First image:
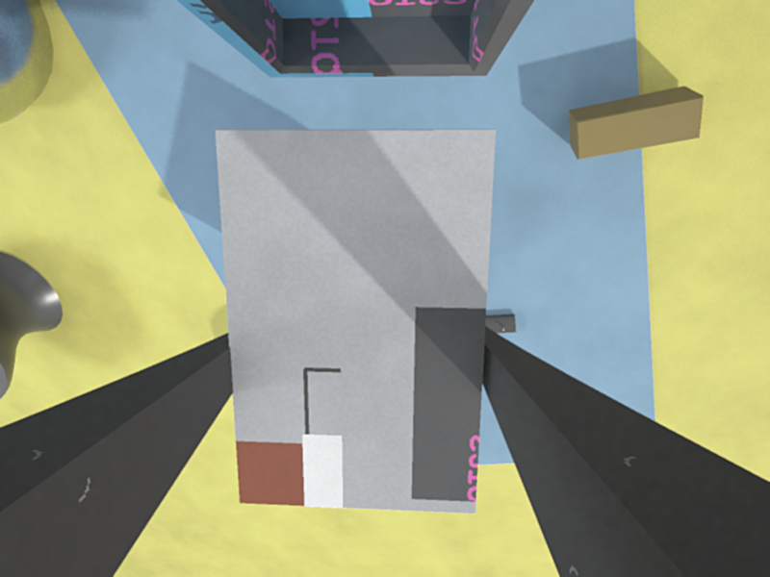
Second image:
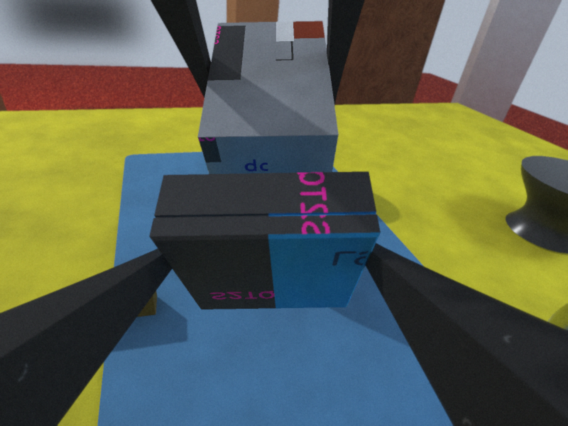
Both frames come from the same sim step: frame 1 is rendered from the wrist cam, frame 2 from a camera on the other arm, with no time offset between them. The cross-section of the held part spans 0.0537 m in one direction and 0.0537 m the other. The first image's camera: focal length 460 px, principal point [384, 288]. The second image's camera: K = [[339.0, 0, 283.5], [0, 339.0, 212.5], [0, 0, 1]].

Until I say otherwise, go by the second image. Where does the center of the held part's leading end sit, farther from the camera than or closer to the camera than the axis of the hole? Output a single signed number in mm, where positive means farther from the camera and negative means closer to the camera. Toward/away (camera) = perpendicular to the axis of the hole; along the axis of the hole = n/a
0
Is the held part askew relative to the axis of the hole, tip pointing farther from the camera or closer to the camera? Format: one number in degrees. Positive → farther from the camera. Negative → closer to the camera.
0
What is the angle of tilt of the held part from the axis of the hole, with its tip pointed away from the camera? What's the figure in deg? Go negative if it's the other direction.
0
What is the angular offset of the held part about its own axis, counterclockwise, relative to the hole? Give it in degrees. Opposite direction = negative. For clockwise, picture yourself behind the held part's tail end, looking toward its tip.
0
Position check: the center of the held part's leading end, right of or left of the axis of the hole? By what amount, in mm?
0 mm
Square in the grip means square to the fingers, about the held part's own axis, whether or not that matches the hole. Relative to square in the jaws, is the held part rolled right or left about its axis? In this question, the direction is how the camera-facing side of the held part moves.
Right
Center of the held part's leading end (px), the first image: [366, 144]
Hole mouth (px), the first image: [366, 41]
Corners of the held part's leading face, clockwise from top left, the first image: [215, 129], [495, 129], [463, 153], [288, 153]
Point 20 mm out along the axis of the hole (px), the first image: [366, 129]
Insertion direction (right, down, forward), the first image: [0.01, -0.98, -0.20]
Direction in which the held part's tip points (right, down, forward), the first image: [0.01, -0.98, -0.20]
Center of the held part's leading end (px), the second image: [271, 180]
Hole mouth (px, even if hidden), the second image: [270, 225]
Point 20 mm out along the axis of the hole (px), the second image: [271, 187]
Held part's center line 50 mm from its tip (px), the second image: [272, 105]
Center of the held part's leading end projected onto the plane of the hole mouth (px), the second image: [270, 225]
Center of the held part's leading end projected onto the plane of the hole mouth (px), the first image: [366, 40]
